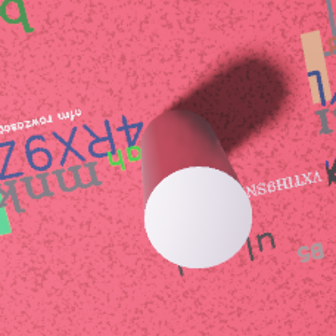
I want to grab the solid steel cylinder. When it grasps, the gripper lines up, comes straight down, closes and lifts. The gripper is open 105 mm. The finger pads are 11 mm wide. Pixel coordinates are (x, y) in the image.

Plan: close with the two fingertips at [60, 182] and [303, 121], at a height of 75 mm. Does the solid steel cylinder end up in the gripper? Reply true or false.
false
